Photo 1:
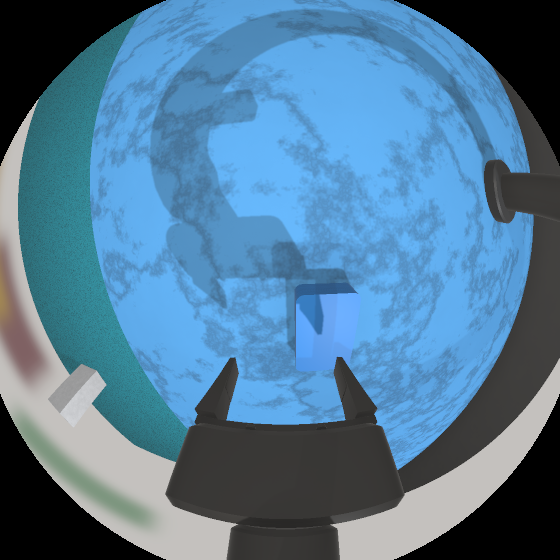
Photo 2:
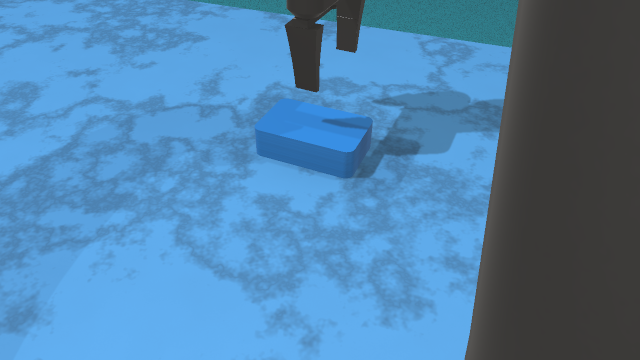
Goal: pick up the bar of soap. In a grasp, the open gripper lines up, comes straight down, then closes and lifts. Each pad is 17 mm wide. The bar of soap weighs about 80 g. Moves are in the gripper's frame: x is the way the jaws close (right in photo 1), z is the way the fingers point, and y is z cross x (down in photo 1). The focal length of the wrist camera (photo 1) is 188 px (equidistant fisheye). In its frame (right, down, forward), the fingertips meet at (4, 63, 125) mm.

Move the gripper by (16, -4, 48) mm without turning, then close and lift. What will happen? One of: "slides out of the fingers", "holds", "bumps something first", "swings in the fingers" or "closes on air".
bumps something first

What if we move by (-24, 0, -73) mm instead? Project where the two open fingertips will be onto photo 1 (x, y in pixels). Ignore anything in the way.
(170, 446) and (311, 465)

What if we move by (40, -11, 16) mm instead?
(291, 341) and (378, 336)

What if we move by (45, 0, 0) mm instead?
(298, 366) and (388, 358)

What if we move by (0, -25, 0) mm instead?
(232, 339) and (340, 338)

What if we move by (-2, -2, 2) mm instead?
(234, 361) and (332, 360)

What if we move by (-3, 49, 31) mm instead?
(247, 378) and (318, 378)
